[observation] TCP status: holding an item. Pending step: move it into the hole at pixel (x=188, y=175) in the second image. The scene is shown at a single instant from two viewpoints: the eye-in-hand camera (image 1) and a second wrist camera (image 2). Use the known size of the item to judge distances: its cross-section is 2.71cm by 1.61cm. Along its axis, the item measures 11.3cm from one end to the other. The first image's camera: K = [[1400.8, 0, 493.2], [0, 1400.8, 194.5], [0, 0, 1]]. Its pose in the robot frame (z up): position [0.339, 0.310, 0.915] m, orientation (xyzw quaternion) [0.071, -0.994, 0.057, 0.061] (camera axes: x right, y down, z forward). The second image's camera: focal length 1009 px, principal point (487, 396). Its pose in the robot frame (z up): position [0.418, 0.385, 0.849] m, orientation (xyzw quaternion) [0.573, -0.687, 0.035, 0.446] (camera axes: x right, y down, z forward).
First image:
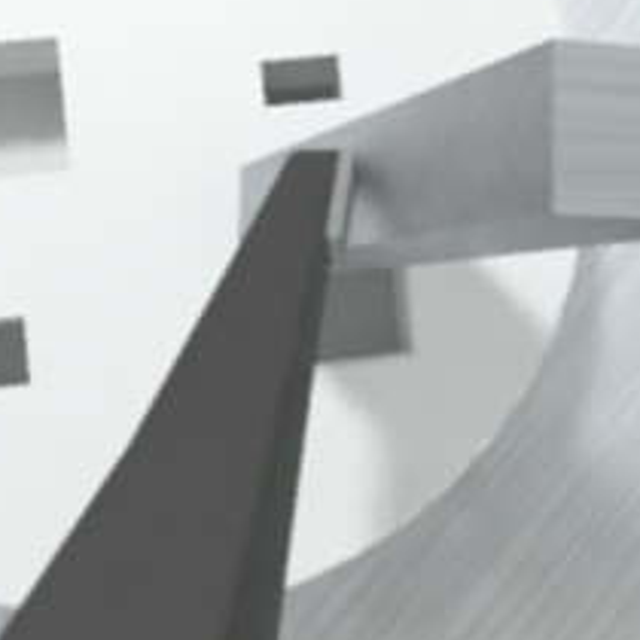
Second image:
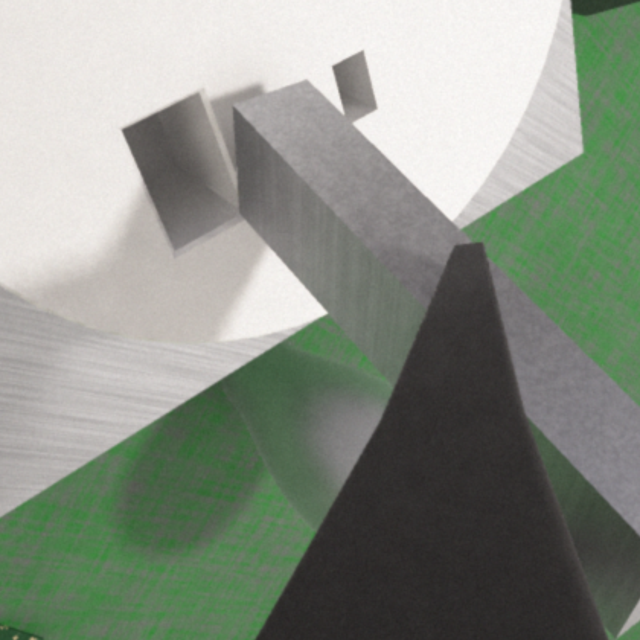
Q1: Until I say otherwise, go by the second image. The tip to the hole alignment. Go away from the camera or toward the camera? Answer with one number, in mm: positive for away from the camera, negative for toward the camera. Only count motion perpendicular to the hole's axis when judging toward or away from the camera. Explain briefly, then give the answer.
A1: Tip at (272, 148), hole at (188, 175)
Gap along the axis ≈ 5.5 mm
Pushed straight in, it lands at (257, 139)
Its miss has a component of 40.0 px away from the camera
Scale that way ≈ 4.45 px/mm
Offset = 40.0 / 4.45 = 9.0 mm
Answer: -9.0

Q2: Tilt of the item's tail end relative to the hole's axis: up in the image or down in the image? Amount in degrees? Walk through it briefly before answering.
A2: Tip at (272, 148)
50 mm back along its center line: (425, 310)
If it were straight, that would be at (428, 242)
The difference has a component of 58.3 px down in the image
At about 5.8 px/mm, that's 58.3 / 5.8 = 10.1 mm
Its tail end leans asin(10.1 / 50) = 12° that way, so its tip points up in the image
Answer: Down, 12°

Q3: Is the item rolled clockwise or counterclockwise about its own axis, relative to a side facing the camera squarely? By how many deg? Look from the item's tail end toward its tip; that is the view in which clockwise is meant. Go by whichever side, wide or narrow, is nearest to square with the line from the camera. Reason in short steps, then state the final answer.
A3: Across its tip, its midline runs from (236, 162) to (306, 135)
Square to the camera, that would run from (242, 176) to (301, 120)
So it's rolled about 32° clockwise
Answer: Clockwise, 32°

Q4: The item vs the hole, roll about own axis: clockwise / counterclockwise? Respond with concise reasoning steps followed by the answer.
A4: Across its tip, its midline runs from (236, 162) to (306, 135)
Matched to the hole, that would run from (236, 165) to (306, 131)
So it's rolled about 7° clockwise
Answer: Clockwise

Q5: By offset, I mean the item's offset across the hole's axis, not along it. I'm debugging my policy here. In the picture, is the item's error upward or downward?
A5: Upward

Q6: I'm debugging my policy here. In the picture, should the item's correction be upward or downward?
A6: Downward

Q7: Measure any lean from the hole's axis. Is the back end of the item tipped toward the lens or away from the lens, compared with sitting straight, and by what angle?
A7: Away from the lens, 13°

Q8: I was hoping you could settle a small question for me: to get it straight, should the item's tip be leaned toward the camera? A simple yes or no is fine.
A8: No
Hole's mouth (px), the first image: (327, 314)
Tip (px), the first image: (317, 218)
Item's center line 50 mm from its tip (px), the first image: (429, 192)
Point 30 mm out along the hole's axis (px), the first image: (329, 309)
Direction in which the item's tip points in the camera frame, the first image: [-0.42, 0.08, 0.91]
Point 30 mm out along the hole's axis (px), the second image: (269, 232)
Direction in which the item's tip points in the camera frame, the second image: [-0.63, -0.67, 0.39]
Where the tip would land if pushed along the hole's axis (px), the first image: (317, 220)

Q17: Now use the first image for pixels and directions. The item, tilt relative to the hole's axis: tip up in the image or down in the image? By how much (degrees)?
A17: Up, 1°
